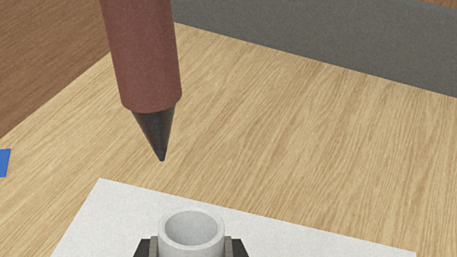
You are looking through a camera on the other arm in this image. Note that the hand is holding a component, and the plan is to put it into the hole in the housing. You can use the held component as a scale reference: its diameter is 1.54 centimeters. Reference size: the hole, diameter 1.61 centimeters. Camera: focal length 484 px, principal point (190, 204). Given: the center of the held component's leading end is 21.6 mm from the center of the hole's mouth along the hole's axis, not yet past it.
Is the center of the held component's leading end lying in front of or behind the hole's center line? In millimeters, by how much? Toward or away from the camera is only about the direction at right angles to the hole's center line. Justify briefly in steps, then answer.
Leading end at (162, 160), hole at (191, 225)
Gap along the axis ≈ 21.6 mm
Pushed straight in, it lands at (164, 219)
Its miss has a component of 6.6 px away from the viewer
Scale that way ≈ 2.18 px/mm
Offset = 6.6 / 2.18 = 3.0 mm
Answer: 3.0 mm behind

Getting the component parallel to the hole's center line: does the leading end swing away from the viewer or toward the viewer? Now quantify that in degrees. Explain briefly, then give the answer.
Leading end at (162, 160)
30 mm back along its center line: (145, 57)
If it were straight, that would be at (158, 54)
The difference has a component of 2.7 px toward the viewer
At about 1.66 px/mm, that's 2.7 / 1.66 = 1.6 mm
Its rear end leans asin(1.6 / 30) = 3° that way, so its leading end points away from the viewer
Answer: 3° toward

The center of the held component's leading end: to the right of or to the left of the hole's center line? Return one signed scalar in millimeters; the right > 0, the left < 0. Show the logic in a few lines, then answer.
Leading end at (162, 160), hole at (191, 225)
Gap along the axis ≈ 21.6 mm
Pushed straight in, it lands at (164, 219)
Its miss has a component of 26.8 px to the left
Scale that way ≈ 3.31 px/mm
Offset = 26.8 / 3.31 = 8.1 mm
Answer: -8.1

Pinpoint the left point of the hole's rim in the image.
(164, 226)

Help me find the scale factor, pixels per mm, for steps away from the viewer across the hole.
2.2

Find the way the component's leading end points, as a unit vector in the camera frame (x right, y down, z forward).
[0.09, 0.74, 0.67]
